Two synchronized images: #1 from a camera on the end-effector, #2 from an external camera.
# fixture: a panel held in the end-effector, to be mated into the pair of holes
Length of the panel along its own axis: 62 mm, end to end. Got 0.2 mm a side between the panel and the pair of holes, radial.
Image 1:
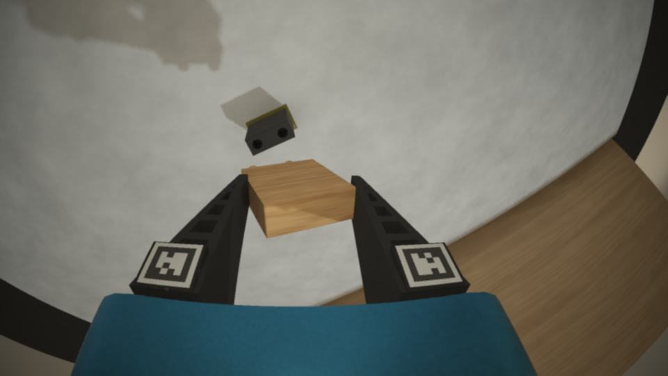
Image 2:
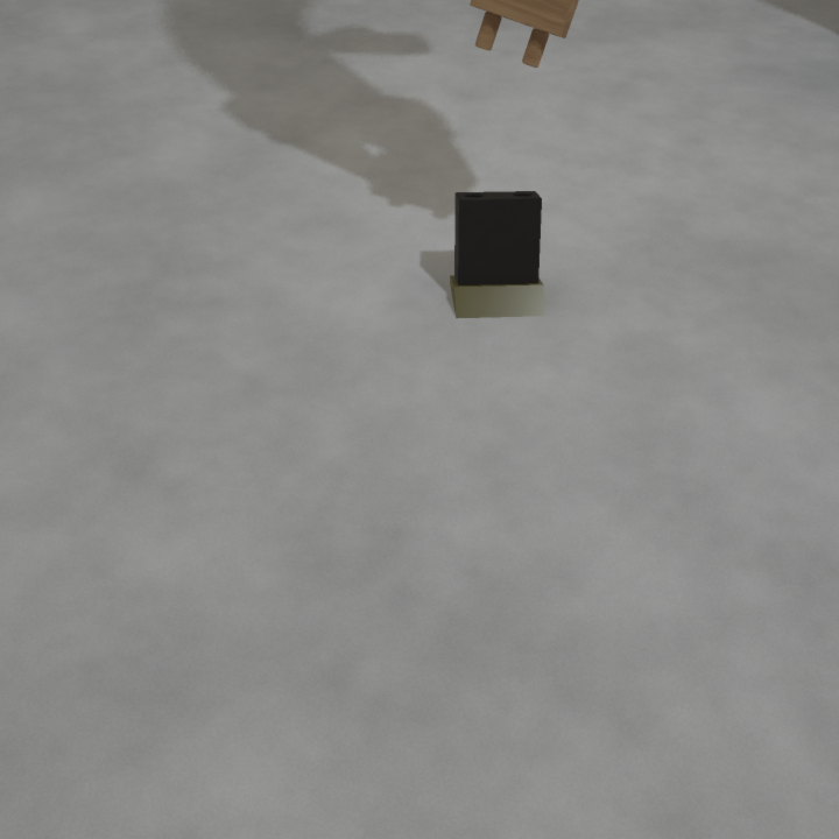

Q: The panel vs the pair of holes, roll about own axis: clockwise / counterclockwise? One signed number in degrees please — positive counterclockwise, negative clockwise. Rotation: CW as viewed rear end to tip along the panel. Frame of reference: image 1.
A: -24
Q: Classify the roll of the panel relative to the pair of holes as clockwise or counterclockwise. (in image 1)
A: Clockwise
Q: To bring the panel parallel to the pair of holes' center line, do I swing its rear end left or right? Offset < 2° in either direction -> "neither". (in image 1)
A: Left
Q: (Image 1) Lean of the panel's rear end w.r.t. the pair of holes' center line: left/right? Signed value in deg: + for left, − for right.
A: -16
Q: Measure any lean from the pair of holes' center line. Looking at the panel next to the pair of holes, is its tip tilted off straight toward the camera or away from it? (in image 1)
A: Its tip is tilted off away from the camera.
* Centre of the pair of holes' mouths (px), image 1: (269,138)
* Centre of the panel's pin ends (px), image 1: (270,168)
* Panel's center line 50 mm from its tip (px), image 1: (302,201)
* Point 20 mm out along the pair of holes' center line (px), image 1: (269,148)
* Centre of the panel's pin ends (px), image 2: (505,57)
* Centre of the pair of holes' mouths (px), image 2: (498,194)
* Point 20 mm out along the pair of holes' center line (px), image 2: (499,149)
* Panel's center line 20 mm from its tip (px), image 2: (521,9)
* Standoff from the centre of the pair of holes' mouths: 59.0 mm
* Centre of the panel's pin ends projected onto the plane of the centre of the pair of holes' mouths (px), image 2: (502,194)
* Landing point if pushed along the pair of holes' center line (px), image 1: (271,135)
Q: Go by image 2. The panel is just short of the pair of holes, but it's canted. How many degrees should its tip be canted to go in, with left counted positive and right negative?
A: -18°
